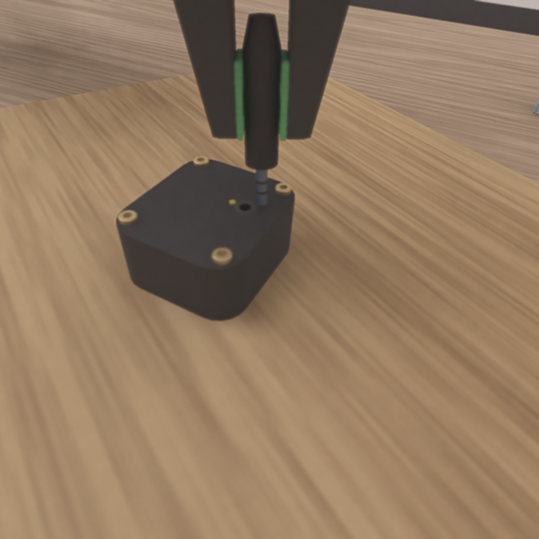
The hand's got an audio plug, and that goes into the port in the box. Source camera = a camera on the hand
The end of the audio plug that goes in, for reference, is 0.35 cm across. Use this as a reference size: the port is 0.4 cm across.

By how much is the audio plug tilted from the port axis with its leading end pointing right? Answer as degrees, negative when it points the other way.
2
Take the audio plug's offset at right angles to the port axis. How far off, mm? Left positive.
-5.1 mm
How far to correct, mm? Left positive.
5.1 mm
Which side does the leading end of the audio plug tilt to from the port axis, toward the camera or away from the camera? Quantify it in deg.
toward, 4 degrees
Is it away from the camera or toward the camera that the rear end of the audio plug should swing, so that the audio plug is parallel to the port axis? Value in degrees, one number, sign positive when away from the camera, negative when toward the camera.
-4
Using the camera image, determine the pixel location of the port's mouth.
(245,207)
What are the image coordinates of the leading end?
(261,203)
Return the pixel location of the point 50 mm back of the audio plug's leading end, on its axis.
(261,20)
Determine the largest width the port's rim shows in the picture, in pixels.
12 px
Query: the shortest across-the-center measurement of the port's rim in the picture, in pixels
7 px
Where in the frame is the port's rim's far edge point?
(245,203)
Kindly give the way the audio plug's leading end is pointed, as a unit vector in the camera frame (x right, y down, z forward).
[-0.01, 0.76, 0.65]
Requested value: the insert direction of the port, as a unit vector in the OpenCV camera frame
[-0.05, 0.71, 0.70]
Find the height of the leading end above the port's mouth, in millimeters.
1.6 mm
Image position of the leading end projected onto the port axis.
(245,203)
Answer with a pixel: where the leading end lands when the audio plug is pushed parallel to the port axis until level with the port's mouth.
(261,208)
